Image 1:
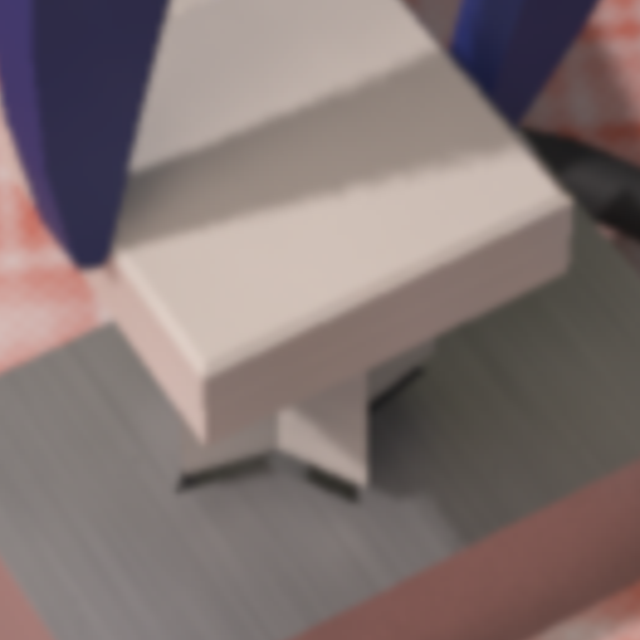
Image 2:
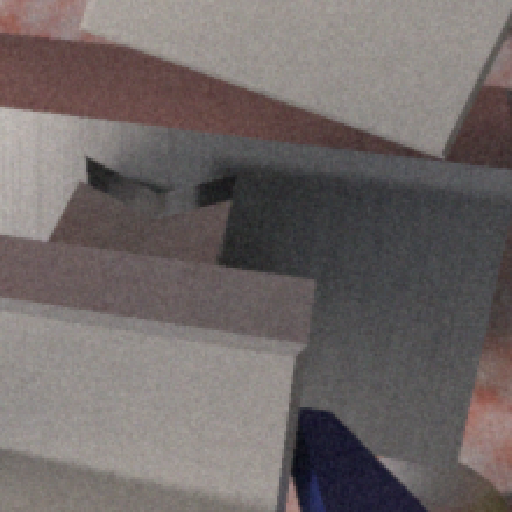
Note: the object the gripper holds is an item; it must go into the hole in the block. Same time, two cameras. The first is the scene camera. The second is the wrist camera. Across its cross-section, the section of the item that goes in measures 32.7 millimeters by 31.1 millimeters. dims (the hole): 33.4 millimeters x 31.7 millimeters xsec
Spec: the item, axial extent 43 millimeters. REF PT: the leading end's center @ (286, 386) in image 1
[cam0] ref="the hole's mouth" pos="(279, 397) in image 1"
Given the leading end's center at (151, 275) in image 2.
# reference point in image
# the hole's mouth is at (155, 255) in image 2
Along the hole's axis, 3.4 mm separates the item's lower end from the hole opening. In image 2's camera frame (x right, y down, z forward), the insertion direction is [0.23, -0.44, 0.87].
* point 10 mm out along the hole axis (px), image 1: (278, 345)
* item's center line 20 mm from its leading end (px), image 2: (121, 360)
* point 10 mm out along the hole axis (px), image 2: (140, 293)
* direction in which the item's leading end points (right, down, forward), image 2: [0.23, -0.44, 0.87]
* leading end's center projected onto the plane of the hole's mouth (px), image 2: (156, 262)
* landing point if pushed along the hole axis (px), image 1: (286, 404)
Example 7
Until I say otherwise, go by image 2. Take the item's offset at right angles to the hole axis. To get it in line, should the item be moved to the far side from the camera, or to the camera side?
To the camera side, 1 mm.
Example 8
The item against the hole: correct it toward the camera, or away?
toward the camera
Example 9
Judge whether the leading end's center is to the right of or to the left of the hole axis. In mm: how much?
1 mm right
